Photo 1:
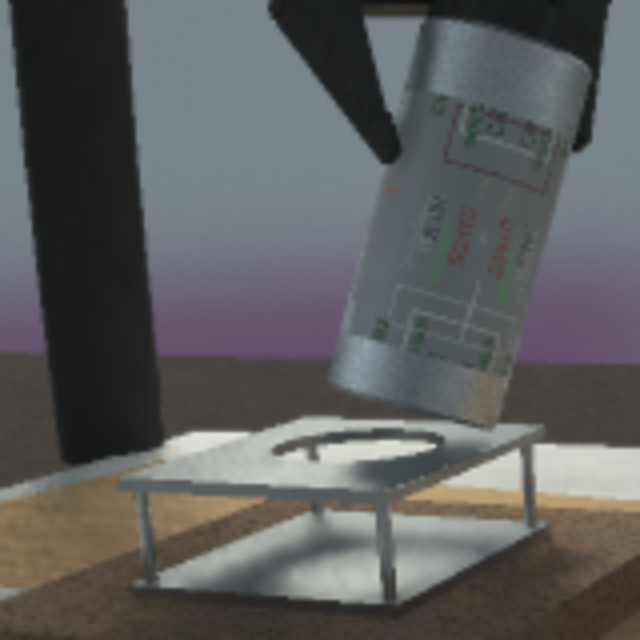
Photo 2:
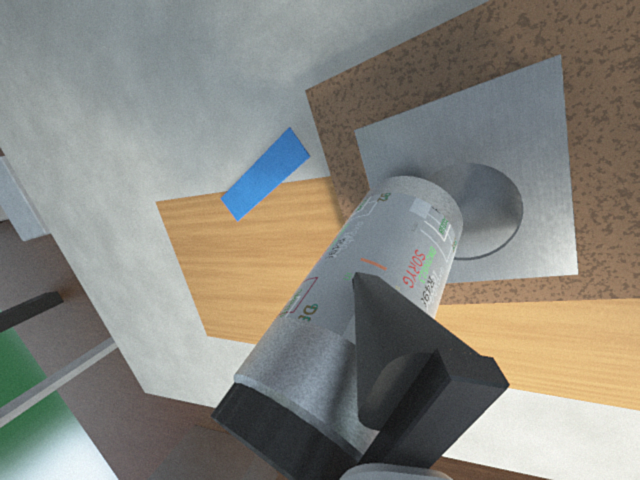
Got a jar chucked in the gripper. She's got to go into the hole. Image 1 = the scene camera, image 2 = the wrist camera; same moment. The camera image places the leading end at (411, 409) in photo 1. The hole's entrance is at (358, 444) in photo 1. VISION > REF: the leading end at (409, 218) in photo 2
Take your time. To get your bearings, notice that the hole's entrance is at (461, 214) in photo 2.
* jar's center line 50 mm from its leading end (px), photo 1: (447, 273)
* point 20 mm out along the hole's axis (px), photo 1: (354, 390)
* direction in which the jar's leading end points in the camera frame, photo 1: [-0.27, 0.96, 0.10]
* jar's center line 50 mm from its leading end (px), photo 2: (381, 273)
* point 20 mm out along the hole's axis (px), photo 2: (461, 225)
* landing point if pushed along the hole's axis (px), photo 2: (412, 211)
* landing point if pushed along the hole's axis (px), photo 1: (414, 451)
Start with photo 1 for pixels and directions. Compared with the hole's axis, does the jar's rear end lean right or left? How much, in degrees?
right, 19 degrees
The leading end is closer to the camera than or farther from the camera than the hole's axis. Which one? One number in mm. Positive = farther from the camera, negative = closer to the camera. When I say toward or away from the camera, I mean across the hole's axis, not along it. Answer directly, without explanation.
-22
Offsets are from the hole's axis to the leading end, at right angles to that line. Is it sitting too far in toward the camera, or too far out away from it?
Too far in toward the camera
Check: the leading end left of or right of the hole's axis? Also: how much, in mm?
right, 20 mm
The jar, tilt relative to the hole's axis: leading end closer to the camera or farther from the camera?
closer
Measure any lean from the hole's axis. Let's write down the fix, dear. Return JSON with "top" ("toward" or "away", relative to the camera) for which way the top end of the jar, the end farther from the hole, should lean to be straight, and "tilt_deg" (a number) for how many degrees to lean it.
{"top": "toward", "tilt_deg": 7}
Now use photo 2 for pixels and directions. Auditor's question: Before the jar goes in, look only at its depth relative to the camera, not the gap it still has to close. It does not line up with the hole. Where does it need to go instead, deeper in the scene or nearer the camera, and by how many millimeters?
Nearer the camera, 3 mm
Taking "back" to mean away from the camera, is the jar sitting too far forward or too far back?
too far back
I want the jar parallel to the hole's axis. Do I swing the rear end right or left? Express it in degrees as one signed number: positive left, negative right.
-6
